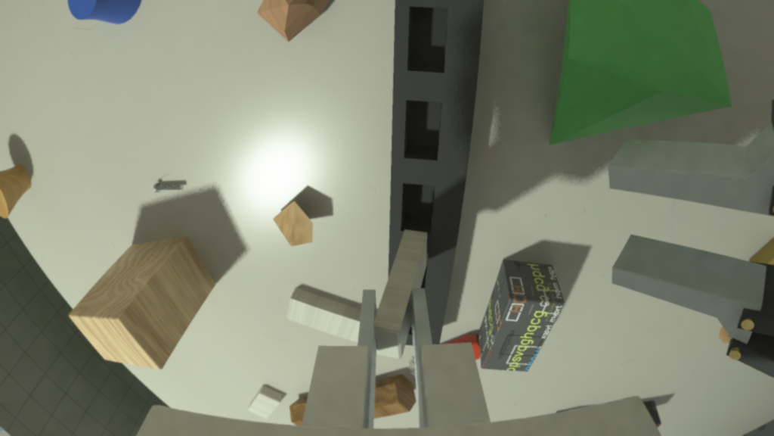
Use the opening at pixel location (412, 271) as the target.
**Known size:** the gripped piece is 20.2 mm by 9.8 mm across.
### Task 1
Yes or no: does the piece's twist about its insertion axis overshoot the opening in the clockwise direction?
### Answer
No
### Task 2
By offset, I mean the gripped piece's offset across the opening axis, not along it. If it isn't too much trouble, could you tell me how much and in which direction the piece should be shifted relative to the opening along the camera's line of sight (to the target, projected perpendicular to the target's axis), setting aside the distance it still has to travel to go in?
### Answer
17.7 mm away from the camera
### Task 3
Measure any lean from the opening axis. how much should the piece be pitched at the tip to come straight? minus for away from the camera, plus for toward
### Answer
-9°
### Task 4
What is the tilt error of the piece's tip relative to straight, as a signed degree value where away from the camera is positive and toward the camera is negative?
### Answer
-9°
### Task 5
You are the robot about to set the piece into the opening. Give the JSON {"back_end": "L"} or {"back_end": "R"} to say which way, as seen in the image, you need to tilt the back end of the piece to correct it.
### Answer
{"back_end": "R"}
